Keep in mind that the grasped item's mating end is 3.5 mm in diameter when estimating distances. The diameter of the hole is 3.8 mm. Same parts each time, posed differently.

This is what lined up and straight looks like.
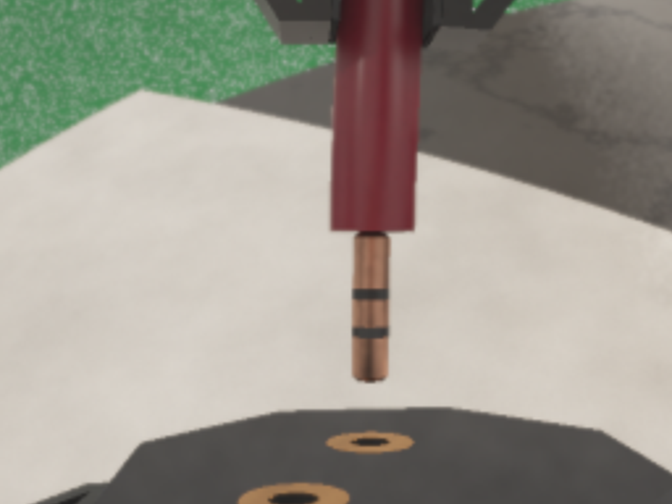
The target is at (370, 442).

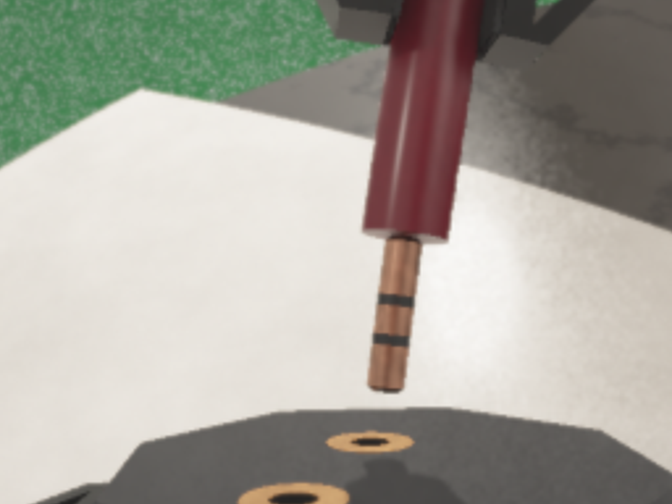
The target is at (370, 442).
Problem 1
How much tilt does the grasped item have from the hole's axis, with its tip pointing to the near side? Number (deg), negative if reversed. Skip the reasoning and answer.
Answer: +6

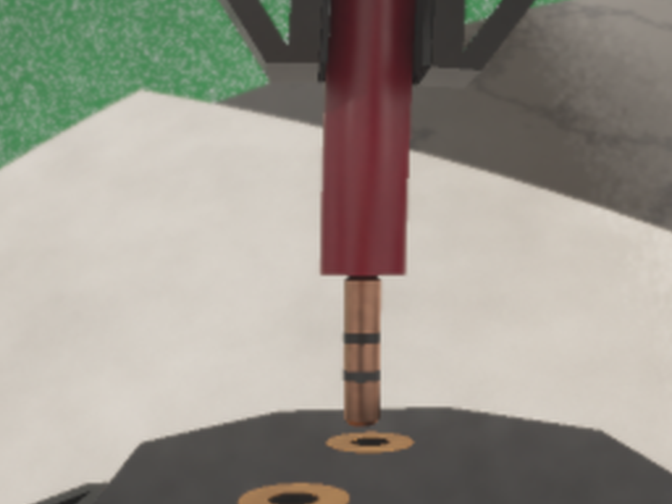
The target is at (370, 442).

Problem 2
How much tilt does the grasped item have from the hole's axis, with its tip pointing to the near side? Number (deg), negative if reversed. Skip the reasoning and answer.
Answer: 0

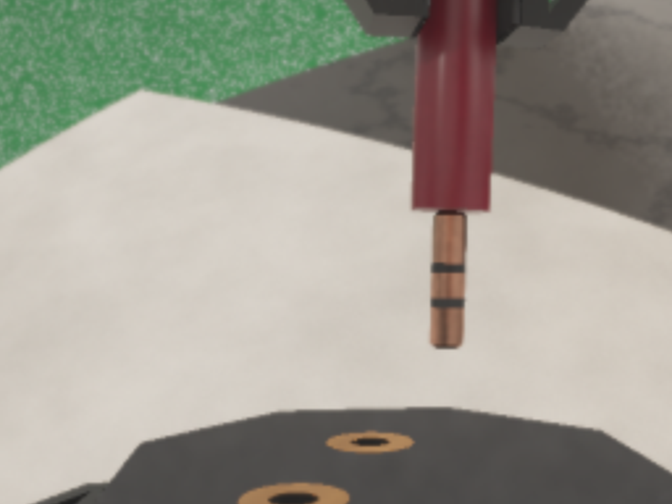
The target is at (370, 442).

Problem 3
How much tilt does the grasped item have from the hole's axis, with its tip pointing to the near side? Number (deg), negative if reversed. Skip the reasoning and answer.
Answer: 0

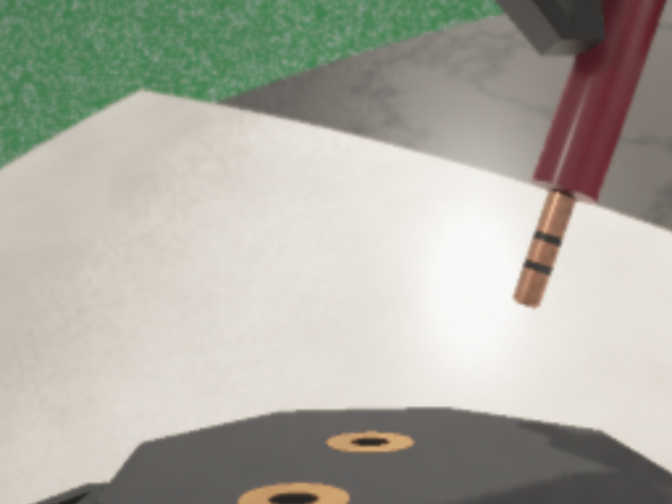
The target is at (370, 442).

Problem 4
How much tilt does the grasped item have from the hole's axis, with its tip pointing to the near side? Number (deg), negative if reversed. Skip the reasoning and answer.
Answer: +2

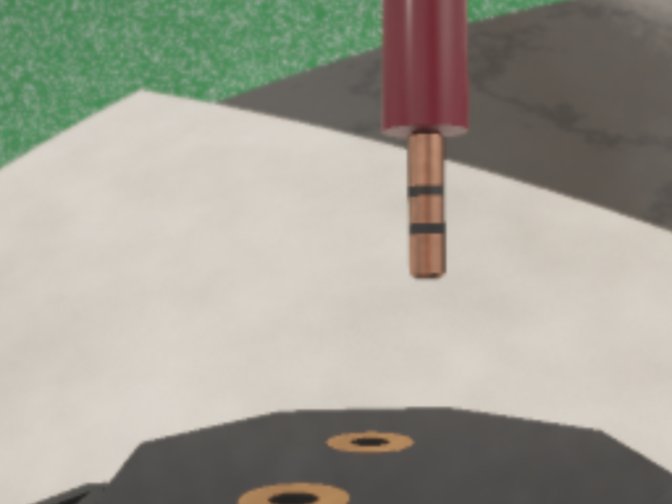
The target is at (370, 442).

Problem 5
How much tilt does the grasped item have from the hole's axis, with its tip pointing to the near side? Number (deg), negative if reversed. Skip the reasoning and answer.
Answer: +1

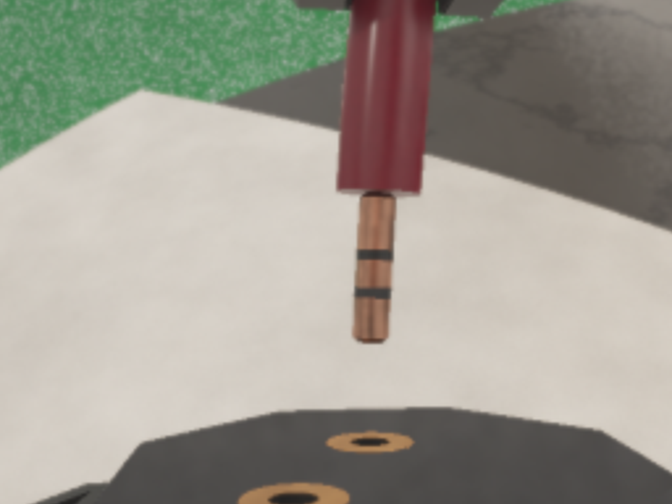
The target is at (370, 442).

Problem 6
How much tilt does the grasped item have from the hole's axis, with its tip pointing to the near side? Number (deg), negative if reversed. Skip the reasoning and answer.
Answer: +1

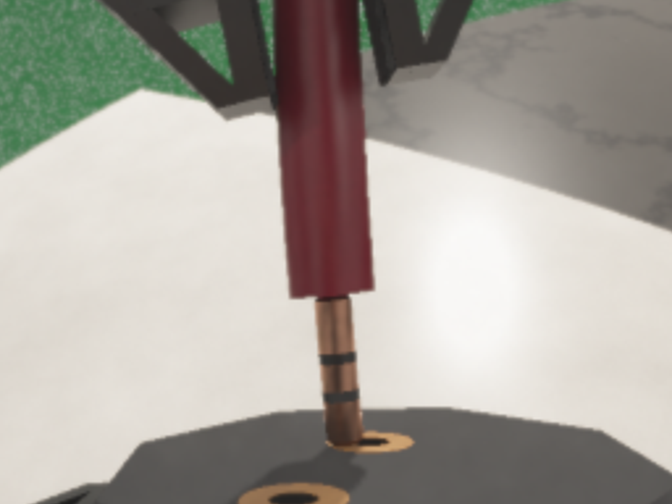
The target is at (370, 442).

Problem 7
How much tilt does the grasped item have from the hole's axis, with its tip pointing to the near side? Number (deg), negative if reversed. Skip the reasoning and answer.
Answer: 0
